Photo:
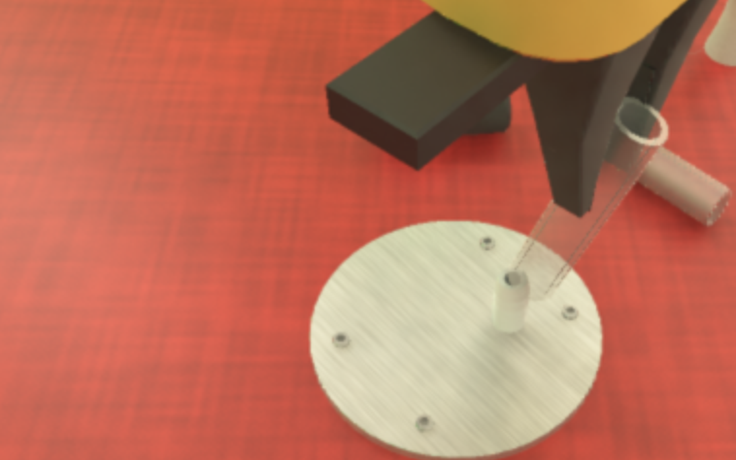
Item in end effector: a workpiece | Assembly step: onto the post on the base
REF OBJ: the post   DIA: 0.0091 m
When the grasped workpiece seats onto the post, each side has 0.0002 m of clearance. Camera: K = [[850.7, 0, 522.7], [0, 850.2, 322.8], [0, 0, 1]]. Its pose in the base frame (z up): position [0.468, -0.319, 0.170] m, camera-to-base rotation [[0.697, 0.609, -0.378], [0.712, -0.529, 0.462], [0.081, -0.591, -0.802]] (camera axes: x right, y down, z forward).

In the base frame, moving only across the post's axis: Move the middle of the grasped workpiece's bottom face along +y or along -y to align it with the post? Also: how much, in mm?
1.8 mm -y

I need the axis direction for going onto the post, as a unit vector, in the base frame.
[0.00, 0.00, -1.00]

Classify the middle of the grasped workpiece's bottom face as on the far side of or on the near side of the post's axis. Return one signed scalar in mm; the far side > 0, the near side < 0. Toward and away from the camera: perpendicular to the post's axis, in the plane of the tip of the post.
-1.3

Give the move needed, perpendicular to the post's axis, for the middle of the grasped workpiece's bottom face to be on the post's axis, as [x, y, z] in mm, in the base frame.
[-4.2, -1.8, 0.0]

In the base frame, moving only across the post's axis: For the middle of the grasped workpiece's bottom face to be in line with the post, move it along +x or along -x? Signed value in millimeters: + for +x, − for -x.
-4.2

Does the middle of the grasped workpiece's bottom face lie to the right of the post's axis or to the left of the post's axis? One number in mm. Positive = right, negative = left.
4.4

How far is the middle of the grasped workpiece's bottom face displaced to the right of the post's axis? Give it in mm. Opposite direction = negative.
4.4

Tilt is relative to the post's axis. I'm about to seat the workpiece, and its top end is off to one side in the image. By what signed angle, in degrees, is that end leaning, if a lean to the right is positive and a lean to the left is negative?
18°

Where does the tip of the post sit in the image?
(513, 278)

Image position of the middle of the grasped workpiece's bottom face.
(531, 280)

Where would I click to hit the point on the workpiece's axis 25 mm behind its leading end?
(575, 215)

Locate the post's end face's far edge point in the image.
(514, 267)

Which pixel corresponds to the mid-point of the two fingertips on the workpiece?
(595, 184)

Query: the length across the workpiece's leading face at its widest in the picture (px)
51

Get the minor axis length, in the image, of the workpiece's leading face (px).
37

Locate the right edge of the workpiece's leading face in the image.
(554, 288)

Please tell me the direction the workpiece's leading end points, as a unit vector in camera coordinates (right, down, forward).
[-0.38, 0.53, 0.76]

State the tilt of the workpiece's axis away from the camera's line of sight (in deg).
43

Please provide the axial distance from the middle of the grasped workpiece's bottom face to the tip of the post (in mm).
1.9

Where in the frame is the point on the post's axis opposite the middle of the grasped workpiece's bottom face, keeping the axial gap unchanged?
(513, 273)

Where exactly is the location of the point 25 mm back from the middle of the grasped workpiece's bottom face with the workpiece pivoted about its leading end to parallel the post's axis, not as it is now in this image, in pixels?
(541, 208)

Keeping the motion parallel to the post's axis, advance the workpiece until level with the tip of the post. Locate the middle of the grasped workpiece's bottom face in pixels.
(530, 285)

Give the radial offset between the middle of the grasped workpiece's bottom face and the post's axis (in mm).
4.6
